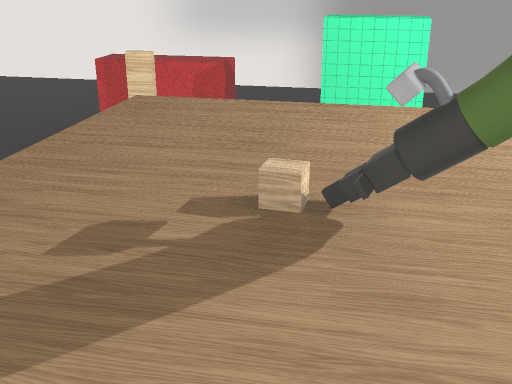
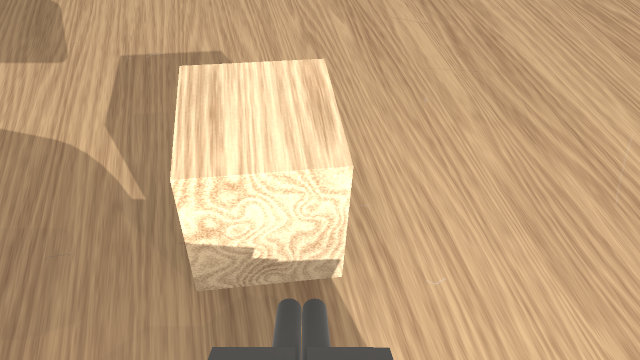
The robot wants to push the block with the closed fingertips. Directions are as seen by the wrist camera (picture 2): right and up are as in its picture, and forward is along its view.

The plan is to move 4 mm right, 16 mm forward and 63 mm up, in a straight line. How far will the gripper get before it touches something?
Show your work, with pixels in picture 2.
Path of the gripper's tip: (301, 341) to (317, 99)
Height above the table: 9 mm to 42 mm
After 21 mm, a finger hits the block at (293, 218).
Answer: About 21 mm
